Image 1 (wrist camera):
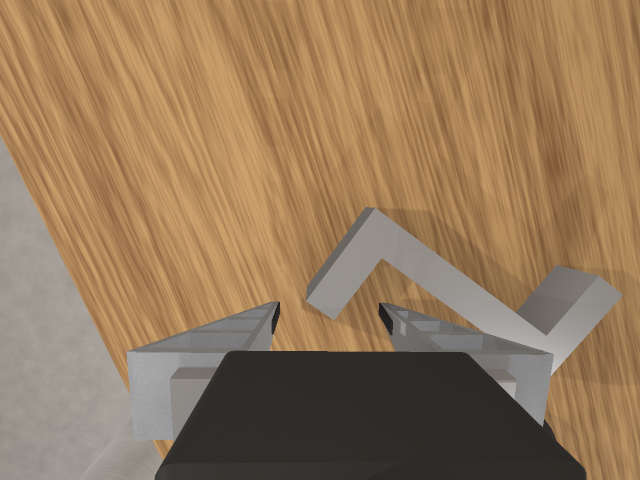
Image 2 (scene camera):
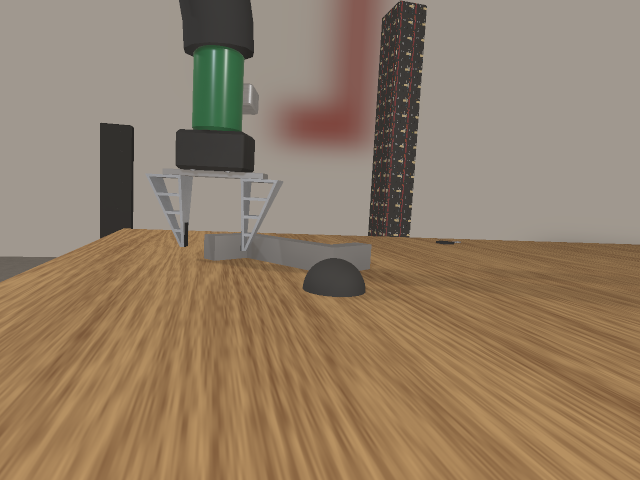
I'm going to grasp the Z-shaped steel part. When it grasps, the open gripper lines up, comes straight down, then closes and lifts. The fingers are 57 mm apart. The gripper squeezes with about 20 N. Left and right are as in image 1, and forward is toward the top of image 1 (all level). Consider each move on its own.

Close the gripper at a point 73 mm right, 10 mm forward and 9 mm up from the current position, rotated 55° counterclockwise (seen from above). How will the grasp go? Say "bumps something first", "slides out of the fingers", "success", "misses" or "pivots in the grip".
success

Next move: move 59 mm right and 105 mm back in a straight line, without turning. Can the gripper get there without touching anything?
Yes.

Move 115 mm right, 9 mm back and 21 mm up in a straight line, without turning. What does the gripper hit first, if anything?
The Z-shaped steel part

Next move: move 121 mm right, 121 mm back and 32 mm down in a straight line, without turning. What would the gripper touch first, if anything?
The table

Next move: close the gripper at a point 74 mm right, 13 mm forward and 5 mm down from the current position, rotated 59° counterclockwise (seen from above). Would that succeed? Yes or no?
Yes

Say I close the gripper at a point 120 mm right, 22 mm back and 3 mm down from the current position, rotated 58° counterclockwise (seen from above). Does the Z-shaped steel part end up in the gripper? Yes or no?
No
